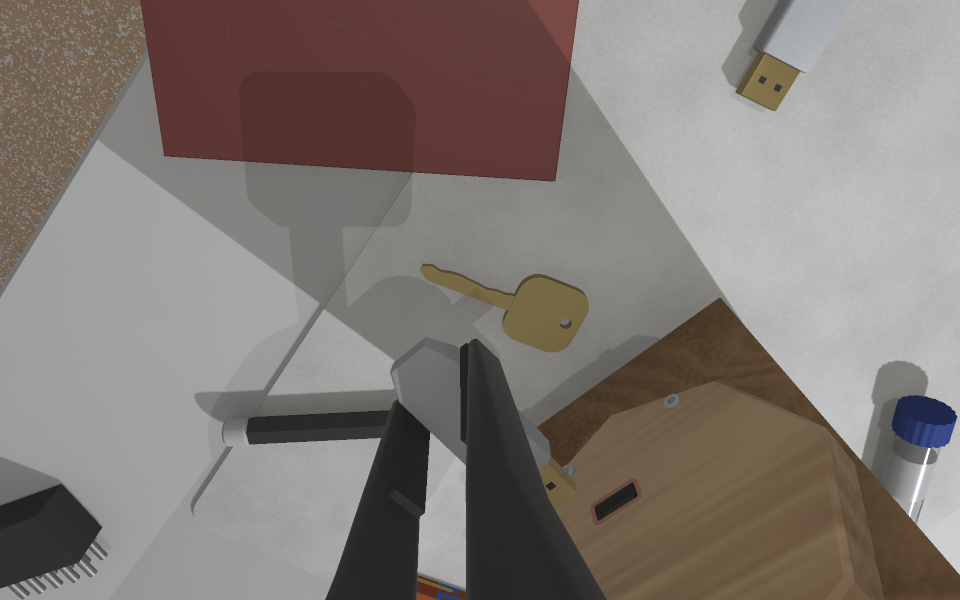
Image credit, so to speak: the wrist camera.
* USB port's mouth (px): [615, 501]
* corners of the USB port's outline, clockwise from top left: [593, 506], [633, 481], [638, 496], [597, 521]
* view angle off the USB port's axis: 48.3°
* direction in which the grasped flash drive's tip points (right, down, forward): [0.66, 0.70, 0.27]
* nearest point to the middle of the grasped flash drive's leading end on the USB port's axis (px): [571, 460]
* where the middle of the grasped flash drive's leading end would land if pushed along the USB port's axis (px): [602, 541]
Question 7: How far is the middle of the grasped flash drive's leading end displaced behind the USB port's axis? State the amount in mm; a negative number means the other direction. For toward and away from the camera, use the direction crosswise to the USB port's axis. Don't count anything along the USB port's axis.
-5
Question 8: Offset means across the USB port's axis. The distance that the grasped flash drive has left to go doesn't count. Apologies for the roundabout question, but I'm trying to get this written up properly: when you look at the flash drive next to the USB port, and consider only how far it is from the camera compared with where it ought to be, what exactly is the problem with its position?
It's too close to the camera
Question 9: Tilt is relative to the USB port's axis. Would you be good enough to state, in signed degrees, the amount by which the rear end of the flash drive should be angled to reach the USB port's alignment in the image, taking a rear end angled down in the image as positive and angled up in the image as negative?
+2.6°
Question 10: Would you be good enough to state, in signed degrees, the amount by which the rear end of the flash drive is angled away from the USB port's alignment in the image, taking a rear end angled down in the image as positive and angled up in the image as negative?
-2.6°
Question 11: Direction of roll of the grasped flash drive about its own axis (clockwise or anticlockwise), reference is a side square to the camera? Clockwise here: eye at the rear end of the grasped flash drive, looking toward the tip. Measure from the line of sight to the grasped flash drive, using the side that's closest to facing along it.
clockwise
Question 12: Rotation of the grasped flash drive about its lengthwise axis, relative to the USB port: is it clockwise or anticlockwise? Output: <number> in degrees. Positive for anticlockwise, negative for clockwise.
0.0
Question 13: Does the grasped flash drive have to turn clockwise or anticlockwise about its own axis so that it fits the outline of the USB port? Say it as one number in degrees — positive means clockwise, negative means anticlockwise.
0.0
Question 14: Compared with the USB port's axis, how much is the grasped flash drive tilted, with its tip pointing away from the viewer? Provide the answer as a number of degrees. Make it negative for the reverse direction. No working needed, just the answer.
-4.5
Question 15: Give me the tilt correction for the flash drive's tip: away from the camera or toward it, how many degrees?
Away from the camera, 4.5°
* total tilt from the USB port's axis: 5.2°
